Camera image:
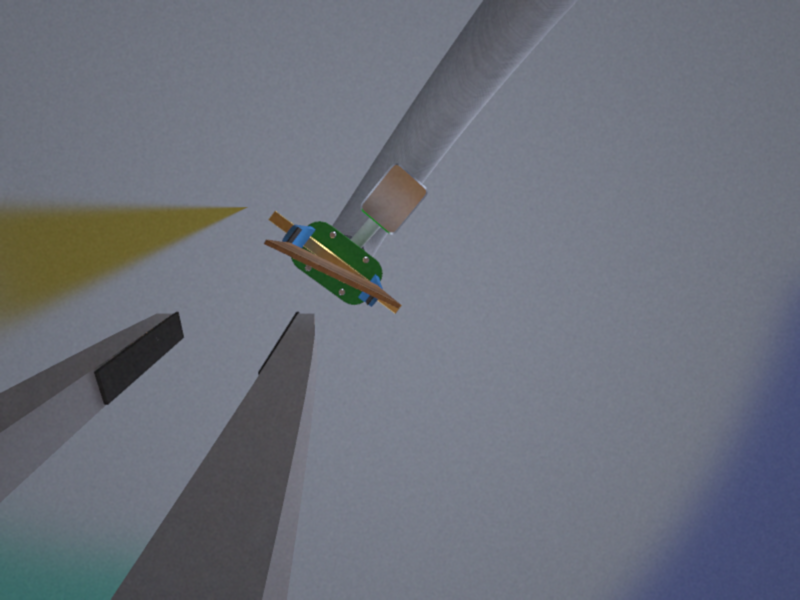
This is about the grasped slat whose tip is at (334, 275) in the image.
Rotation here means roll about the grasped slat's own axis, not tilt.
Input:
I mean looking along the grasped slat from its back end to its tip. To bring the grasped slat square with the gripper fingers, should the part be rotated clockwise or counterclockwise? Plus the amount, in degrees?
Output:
counterclockwise, 11°
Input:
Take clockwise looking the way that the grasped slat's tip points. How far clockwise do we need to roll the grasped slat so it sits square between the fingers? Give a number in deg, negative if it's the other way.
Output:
-11
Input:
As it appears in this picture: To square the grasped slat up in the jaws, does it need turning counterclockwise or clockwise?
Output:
clockwise
